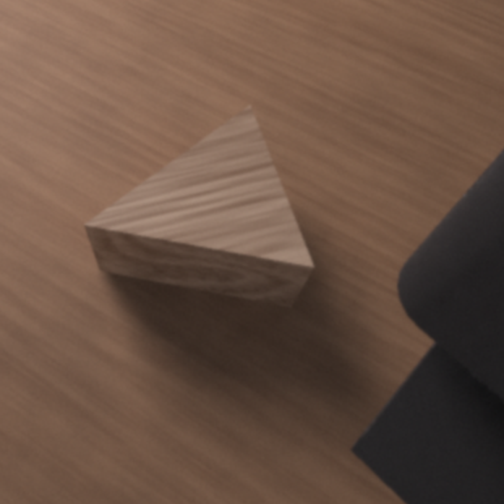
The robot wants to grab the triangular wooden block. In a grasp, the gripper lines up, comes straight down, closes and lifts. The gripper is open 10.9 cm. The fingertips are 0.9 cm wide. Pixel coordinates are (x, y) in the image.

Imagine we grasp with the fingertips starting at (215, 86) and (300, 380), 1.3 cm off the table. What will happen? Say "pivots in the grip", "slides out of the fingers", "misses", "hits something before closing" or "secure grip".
secure grip
